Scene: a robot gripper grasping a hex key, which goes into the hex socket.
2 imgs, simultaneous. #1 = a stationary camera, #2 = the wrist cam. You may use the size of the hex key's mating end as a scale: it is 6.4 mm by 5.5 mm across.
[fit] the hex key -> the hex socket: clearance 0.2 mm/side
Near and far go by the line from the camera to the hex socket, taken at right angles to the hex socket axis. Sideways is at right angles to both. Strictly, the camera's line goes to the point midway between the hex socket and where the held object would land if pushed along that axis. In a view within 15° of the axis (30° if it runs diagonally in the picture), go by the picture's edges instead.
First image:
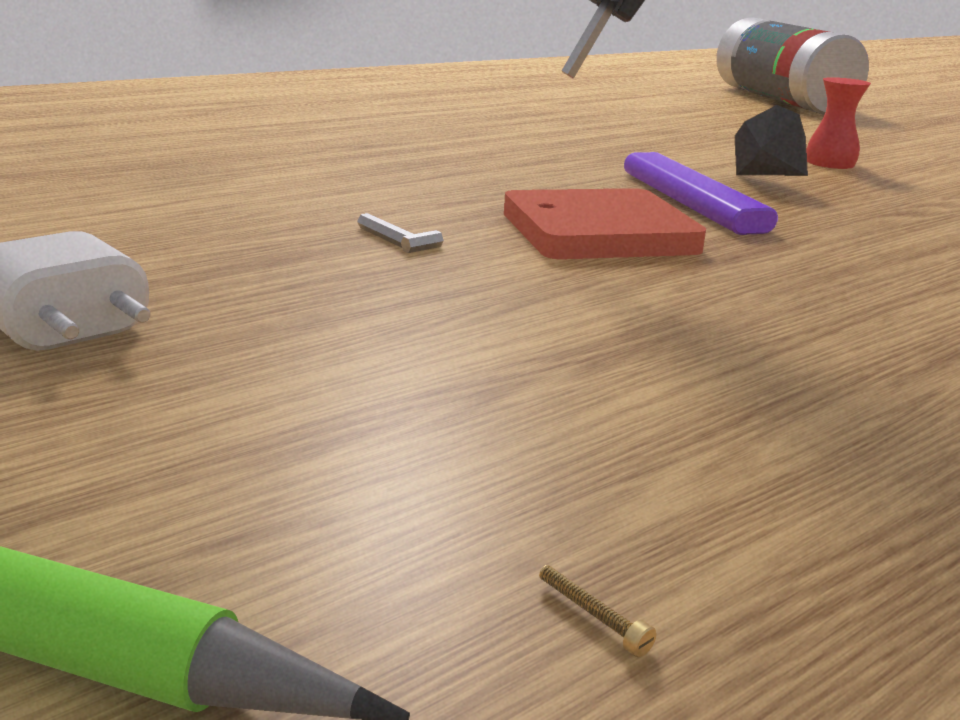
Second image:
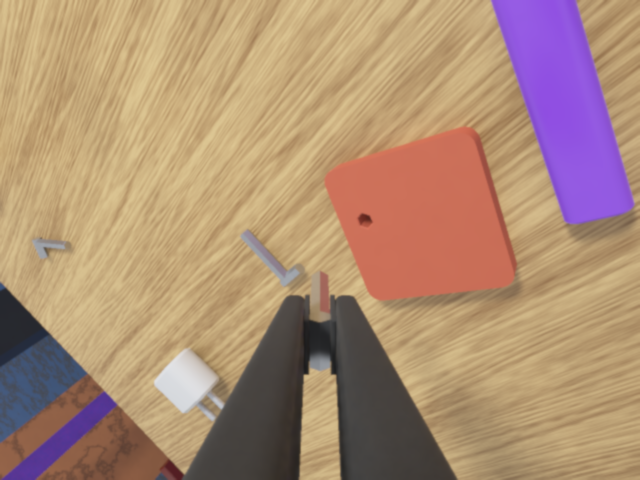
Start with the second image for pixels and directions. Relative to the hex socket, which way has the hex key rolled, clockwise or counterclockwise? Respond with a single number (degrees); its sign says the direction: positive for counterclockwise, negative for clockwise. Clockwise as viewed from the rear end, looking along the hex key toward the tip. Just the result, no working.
-22

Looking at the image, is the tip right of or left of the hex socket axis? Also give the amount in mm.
1.9 mm right

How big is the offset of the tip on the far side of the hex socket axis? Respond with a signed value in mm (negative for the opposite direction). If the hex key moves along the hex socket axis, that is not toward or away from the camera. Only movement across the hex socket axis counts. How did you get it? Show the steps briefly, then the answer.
The second image: tip at (320, 278), hex socket at (364, 221)
The first image: tip at (567, 75), hex socket at (546, 205)
Let g be the gap along the axis, d the offset away from the second image's camera, and s the offset to the right in the second image
s ≈ 1.9 mm
In the second image it looks 24.5 mm out along the axis: 0.54 g + 0.84 d - 0.01 s = 24.5
In the first image it looks 49.2 mm out along the axis: 0.97 g - 0.2 d - 0.17 s = 49.2
Solving: g = 50.4 mm, d = -3.2 mm
Final answer: -3.2

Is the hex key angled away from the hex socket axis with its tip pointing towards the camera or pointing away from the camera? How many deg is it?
24 degrees away

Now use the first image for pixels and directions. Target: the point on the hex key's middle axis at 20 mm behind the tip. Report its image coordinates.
(595, 26)

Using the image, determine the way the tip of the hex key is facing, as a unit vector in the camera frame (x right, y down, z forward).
[-0.50, 0.82, 0.26]

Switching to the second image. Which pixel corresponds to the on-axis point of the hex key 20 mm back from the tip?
(320, 305)

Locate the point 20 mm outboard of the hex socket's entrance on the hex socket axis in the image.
(346, 241)

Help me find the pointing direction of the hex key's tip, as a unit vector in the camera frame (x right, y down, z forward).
[0.00, -0.31, 0.95]

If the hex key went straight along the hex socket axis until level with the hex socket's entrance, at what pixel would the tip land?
(372, 218)

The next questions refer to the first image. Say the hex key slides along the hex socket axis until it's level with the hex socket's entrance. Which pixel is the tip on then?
(556, 205)
